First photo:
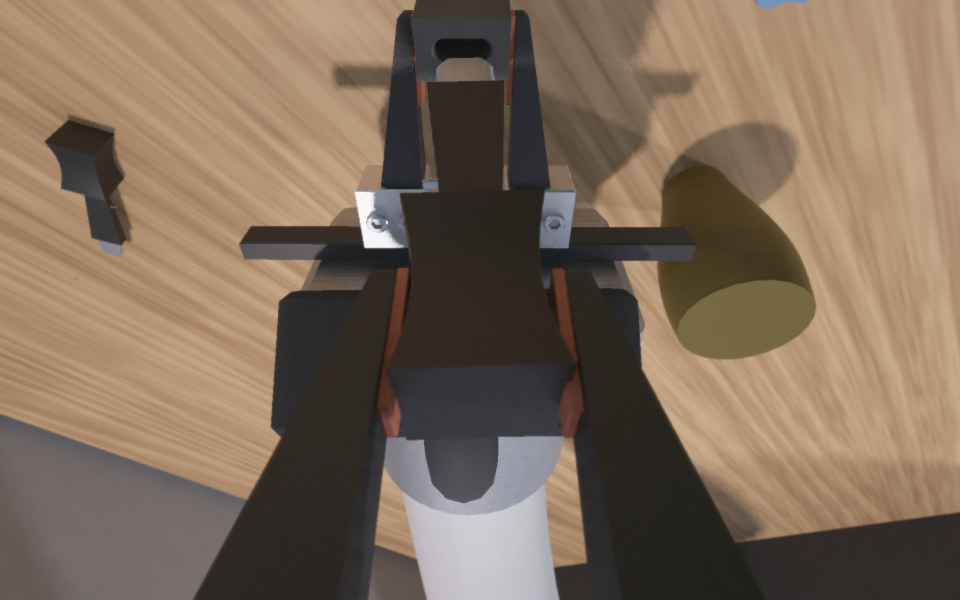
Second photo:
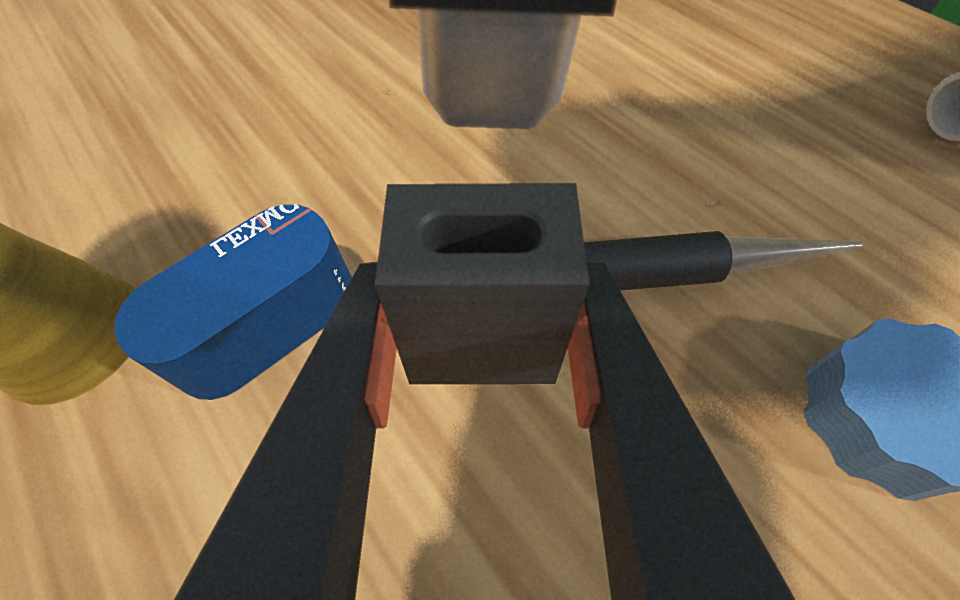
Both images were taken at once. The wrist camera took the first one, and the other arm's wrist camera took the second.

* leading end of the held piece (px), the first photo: [464, 64]
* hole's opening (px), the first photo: [462, 51]
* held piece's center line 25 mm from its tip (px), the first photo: [468, 151]
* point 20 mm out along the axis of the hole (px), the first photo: [459, 102]
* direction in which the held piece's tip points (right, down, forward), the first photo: [-0.04, -0.80, 0.60]
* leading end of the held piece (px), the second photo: [490, 115]
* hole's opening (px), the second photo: [481, 230]
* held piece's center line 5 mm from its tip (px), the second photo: [495, 57]
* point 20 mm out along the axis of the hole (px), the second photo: [480, 15]
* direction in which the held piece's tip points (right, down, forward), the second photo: [-0.04, 0.45, 0.89]
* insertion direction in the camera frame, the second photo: [0.01, 0.50, 0.86]
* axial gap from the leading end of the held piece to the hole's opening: 11.1 mm
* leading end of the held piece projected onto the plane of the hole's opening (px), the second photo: [489, 211]
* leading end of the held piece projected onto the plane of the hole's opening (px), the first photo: [465, 39]
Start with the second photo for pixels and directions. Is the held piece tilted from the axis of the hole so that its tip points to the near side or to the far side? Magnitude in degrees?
far side, 4°
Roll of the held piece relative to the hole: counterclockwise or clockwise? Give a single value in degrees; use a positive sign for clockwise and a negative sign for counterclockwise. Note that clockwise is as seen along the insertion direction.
0
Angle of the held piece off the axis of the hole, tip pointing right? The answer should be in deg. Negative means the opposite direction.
-3
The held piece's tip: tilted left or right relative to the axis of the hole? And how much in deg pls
left, 3°
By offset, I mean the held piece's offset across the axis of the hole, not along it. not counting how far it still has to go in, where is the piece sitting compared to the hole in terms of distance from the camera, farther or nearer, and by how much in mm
farther, 2.3 mm
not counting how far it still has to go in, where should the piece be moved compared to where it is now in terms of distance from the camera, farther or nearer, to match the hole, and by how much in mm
nearer, 2.3 mm
